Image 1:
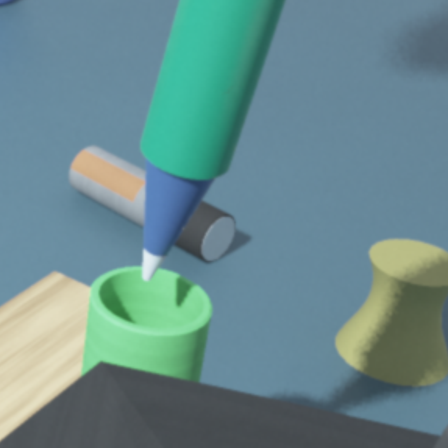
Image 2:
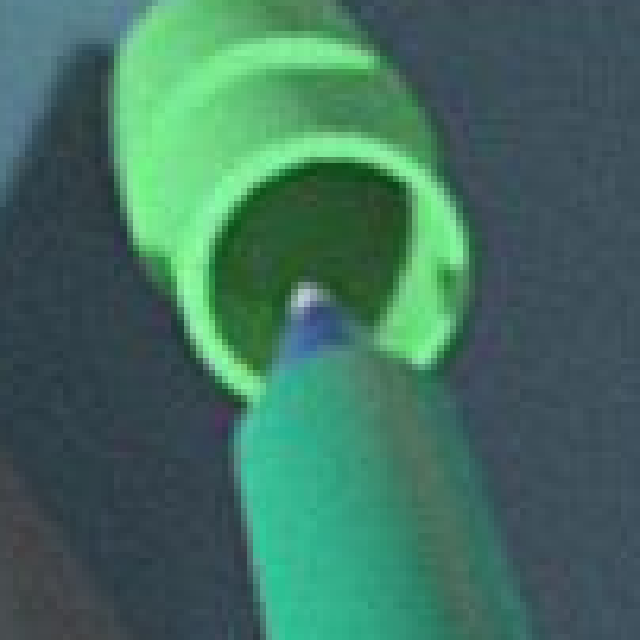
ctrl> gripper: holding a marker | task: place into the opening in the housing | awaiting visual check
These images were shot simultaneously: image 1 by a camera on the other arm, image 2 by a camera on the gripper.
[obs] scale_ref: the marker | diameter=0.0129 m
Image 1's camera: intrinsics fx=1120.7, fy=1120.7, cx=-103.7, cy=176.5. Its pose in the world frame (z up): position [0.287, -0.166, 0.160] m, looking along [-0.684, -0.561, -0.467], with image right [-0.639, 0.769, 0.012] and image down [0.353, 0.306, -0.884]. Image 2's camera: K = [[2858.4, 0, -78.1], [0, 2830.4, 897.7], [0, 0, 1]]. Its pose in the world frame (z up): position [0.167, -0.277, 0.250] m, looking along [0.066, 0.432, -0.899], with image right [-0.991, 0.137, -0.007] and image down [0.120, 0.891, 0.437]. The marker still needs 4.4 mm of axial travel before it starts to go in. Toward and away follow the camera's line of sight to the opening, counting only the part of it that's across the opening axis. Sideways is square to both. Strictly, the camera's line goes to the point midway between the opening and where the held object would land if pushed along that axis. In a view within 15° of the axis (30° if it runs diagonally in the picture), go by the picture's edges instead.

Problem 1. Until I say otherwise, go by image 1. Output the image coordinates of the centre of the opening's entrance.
(150, 298)
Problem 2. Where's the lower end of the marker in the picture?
(147, 278)
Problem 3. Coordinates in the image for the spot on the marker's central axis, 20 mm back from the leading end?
(179, 171)
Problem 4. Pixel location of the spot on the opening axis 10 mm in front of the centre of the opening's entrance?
(158, 243)
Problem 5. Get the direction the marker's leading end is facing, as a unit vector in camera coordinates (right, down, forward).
[-0.11, 0.82, 0.56]
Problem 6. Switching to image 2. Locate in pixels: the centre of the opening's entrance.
(326, 278)
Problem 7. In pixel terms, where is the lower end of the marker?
(308, 293)
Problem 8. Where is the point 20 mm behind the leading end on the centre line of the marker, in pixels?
(341, 425)
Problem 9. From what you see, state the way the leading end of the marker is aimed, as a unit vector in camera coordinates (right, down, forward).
[0.01, -0.57, 0.82]
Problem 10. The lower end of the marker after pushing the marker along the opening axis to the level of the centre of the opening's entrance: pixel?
(301, 277)
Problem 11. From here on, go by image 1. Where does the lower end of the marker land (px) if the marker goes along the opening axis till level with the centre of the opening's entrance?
(143, 302)
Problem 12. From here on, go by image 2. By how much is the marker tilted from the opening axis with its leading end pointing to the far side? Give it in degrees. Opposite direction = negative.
-7
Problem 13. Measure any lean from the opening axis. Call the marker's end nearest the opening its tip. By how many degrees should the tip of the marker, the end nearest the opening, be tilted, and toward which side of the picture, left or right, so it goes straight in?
4° to the left
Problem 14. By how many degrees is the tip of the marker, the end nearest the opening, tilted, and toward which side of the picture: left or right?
4° to the right
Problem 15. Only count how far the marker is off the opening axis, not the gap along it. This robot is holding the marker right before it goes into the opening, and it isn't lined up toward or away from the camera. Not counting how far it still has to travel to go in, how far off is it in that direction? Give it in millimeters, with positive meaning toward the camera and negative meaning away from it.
+0.8 mm
